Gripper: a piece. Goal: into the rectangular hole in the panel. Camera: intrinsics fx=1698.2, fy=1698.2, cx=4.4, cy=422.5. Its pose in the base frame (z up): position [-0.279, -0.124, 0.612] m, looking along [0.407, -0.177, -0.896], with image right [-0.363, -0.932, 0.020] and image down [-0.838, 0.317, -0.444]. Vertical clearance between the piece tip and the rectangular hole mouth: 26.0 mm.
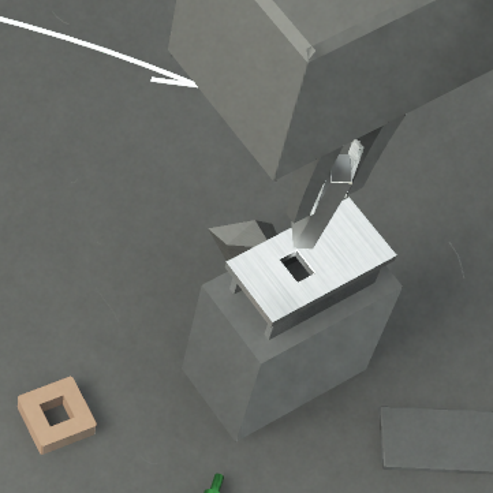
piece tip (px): (301, 235)
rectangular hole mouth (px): (297, 266)
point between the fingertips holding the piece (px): (324, 202)
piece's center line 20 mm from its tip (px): (317, 208)
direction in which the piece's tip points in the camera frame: [-0.11, 0.37, 0.92]
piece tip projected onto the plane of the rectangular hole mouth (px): (289, 272)
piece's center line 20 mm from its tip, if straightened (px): (311, 204)
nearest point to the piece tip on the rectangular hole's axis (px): (309, 228)
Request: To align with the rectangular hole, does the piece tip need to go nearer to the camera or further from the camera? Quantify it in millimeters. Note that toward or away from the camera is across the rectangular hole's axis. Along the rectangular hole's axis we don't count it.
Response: 4 mm further
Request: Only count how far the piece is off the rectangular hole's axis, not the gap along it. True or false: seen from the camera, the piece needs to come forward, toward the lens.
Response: False
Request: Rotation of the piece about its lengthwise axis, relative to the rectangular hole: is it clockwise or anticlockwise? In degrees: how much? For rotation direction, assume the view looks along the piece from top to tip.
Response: 31° clockwise
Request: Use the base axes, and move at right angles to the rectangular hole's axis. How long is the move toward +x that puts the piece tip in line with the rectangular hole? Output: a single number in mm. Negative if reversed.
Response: 1
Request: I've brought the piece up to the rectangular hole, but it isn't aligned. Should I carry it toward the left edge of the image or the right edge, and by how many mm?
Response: The right edge, 2 mm
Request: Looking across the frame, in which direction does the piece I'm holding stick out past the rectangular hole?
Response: To the left.
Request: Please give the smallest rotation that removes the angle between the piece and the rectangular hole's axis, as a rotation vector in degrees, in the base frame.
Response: [-3, 6, 0]
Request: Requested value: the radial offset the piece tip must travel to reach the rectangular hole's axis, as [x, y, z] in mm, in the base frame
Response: [1.5, -3.9, 0.0]
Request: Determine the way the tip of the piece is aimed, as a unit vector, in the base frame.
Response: [0.11, 0.06, -0.99]
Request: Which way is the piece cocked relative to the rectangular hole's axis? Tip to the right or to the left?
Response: left
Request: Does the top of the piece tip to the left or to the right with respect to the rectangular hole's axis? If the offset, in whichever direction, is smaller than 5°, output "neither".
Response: right
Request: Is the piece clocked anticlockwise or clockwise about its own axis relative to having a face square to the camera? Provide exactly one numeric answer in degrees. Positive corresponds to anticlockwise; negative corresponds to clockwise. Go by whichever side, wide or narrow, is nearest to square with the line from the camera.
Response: 30
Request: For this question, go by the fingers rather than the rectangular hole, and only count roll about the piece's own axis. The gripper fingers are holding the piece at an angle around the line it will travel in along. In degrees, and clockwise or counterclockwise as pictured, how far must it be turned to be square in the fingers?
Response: 31 degrees, counterclockwise
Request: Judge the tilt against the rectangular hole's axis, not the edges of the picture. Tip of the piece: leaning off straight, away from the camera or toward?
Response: Away
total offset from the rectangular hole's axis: 4 mm
